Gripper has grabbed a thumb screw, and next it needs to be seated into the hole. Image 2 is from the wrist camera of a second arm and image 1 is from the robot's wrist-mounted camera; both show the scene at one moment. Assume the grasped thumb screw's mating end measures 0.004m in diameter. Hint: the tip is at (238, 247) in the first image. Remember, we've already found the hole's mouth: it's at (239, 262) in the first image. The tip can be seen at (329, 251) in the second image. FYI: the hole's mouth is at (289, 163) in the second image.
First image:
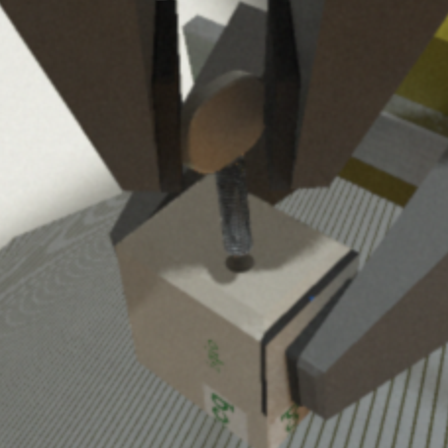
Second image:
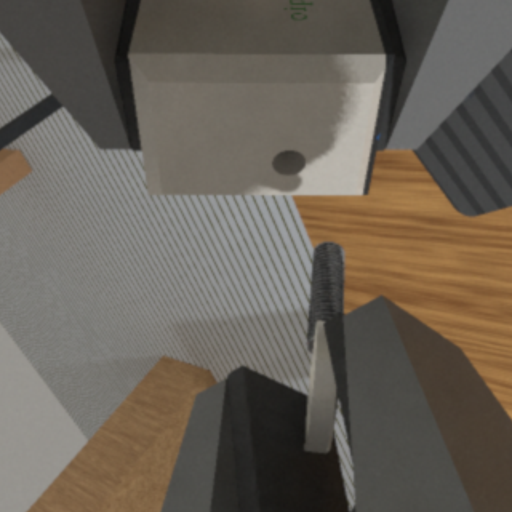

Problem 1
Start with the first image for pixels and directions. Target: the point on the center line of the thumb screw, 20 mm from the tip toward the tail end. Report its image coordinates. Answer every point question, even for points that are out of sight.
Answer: (223, 118)
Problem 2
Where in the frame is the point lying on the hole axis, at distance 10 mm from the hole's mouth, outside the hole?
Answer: (237, 214)
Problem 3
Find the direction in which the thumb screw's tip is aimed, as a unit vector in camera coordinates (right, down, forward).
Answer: [0.12, 0.80, 0.59]
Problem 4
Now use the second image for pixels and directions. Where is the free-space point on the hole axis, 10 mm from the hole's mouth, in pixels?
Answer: (293, 218)
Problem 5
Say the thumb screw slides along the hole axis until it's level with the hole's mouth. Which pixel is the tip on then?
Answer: (321, 192)
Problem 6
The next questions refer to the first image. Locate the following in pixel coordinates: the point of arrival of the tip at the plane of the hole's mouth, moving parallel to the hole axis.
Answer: (240, 298)
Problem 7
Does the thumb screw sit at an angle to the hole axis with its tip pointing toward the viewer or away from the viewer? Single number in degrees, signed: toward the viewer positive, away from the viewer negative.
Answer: 7.7
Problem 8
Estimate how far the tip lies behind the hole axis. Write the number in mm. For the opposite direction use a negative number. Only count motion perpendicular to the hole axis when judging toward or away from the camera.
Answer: -7
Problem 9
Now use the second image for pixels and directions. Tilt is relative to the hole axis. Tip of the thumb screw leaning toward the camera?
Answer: No
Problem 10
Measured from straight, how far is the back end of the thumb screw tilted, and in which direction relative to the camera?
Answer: 4.6°, toward the camera
